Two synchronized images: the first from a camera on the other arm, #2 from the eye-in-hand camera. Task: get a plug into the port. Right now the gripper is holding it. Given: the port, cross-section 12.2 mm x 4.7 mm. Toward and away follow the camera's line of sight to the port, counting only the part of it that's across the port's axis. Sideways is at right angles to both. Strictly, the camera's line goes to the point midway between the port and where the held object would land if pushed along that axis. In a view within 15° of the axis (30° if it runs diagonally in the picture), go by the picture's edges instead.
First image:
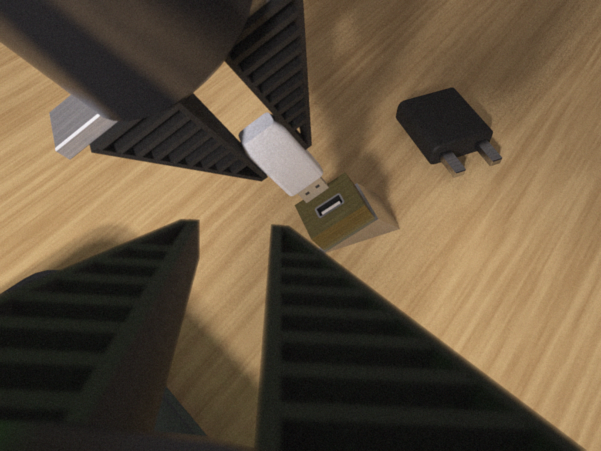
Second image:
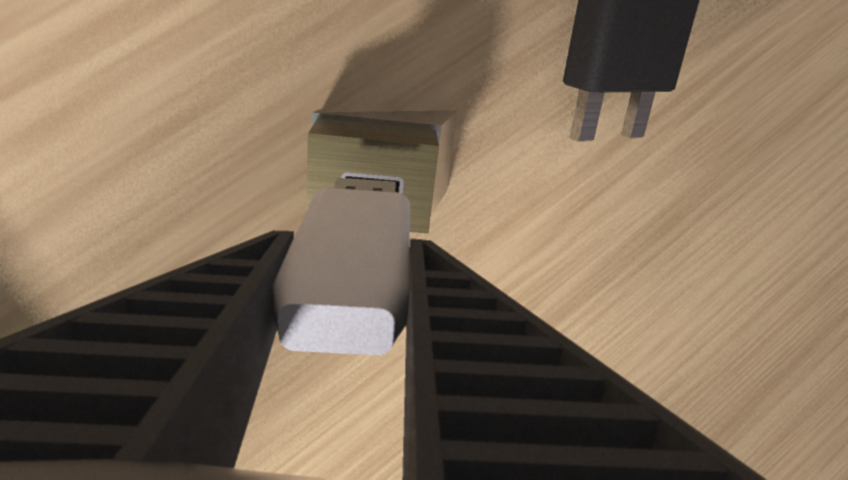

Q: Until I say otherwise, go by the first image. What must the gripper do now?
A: Shift the plug 3 mm nearer to the camera. Then guide it straight in.
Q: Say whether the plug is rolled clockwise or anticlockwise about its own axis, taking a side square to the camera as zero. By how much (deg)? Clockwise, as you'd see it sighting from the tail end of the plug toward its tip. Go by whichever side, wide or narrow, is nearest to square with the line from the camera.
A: clockwise, 11 deg
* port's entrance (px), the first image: (329, 205)
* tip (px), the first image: (316, 192)
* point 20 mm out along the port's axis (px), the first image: (311, 185)
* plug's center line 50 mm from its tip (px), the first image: (258, 131)
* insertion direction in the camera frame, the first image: [0.44, 0.39, 0.81]
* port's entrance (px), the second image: (372, 188)
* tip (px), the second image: (365, 189)
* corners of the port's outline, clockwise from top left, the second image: (345, 175), (400, 180), (398, 200), (344, 195)
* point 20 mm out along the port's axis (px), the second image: (366, 223)
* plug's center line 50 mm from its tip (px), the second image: (337, 321)
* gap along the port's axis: 10 mm
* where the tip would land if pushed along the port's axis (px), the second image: (368, 174)
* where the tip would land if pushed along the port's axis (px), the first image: (324, 201)
